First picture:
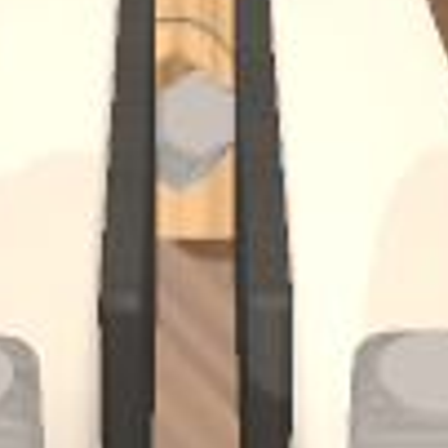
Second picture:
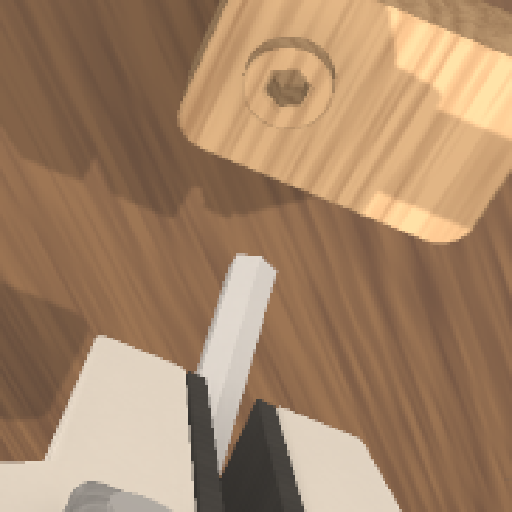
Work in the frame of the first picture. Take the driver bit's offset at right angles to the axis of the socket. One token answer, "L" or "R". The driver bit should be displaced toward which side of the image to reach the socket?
L
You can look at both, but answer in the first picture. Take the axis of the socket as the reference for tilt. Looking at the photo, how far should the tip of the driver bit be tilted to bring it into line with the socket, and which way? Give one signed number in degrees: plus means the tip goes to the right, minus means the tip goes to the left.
2°
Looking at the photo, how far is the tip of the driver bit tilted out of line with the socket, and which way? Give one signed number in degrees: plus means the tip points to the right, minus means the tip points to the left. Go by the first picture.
-2°
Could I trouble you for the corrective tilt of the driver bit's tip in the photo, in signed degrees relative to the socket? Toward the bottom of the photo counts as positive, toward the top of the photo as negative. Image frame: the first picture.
-12°
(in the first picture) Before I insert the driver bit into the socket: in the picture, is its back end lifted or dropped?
Lifted
